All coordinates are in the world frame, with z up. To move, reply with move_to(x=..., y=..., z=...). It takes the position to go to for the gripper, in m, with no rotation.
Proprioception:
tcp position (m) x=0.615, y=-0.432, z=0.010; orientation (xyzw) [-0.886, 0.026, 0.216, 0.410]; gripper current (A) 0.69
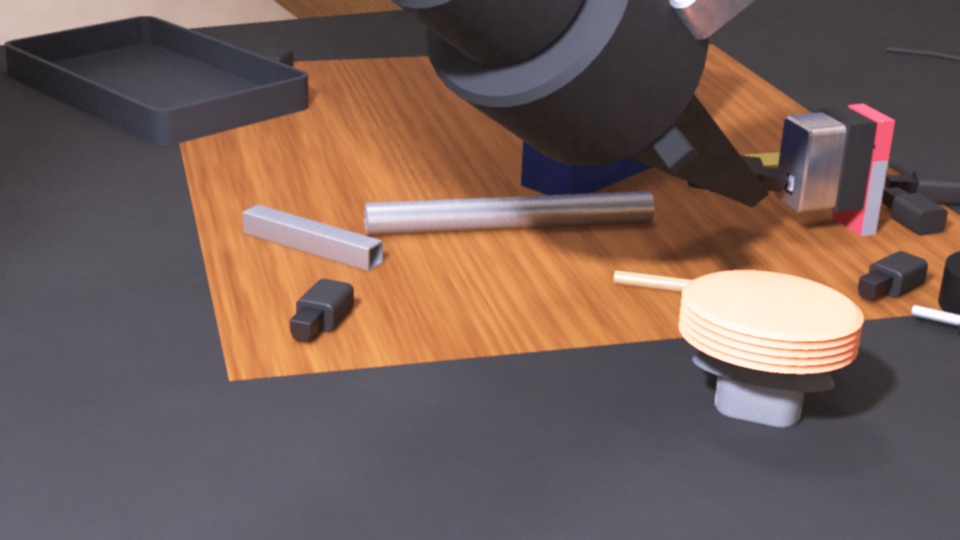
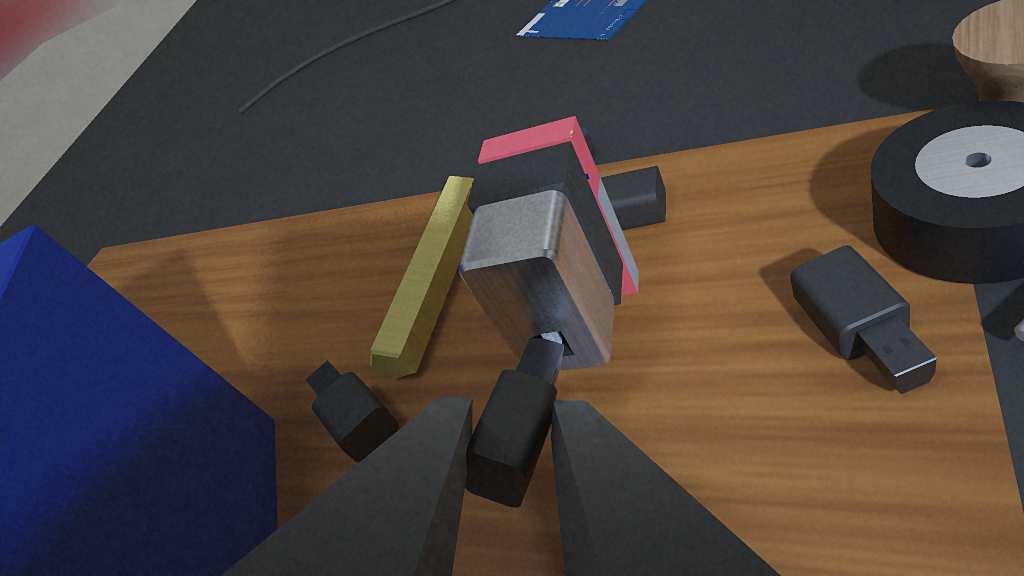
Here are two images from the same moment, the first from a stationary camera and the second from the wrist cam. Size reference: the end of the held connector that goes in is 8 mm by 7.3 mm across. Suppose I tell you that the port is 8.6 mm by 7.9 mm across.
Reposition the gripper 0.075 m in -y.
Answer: move_to(x=0.615, y=-0.507, z=0.010)
